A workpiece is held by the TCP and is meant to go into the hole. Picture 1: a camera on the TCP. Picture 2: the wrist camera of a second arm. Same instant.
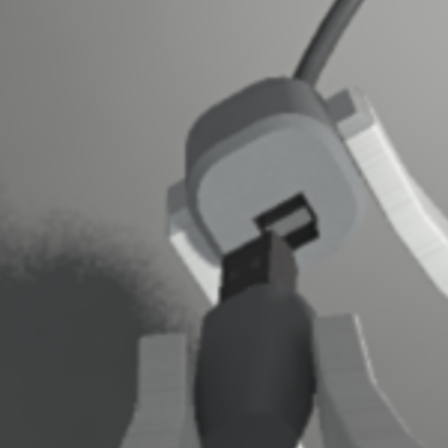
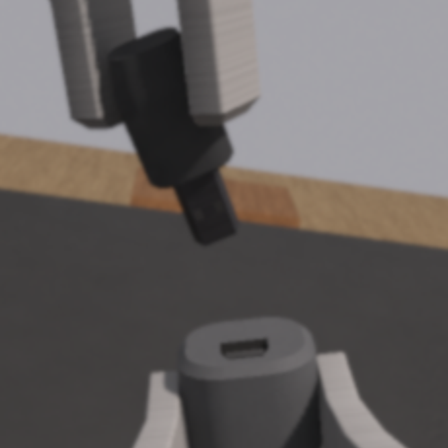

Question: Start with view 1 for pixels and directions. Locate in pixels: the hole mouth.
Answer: (289, 226)

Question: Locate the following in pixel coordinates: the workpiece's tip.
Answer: (264, 258)

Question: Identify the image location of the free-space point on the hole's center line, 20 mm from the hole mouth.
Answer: (300, 285)

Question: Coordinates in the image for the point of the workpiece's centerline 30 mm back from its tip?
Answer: (250, 429)

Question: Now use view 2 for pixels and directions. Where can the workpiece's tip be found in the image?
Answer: (216, 231)

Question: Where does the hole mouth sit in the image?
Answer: (244, 349)

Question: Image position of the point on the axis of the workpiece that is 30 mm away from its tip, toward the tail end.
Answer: (148, 58)

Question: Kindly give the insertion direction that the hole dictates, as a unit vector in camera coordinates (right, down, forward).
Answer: [0.10, 0.91, 0.41]

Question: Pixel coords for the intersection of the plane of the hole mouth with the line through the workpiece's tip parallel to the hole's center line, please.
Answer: (229, 338)

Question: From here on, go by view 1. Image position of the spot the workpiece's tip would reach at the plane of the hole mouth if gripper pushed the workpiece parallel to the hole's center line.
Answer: (256, 203)

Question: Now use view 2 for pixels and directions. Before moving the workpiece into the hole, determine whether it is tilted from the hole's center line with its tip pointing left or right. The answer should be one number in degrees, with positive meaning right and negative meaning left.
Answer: 13

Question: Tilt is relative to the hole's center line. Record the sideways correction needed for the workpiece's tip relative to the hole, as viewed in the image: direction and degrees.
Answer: Left, 13°

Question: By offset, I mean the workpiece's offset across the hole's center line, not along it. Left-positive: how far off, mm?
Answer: 2.3 mm

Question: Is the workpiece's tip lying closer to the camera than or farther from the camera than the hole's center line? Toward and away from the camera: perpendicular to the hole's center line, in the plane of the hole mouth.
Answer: Farther

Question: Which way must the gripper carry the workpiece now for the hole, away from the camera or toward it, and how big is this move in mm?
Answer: Toward the camera, 5.4 mm.

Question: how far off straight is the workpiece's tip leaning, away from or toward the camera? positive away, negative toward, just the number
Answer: +11°

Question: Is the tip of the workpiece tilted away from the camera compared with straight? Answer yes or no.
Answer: yes

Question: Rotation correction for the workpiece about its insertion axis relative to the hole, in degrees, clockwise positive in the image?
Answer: +7
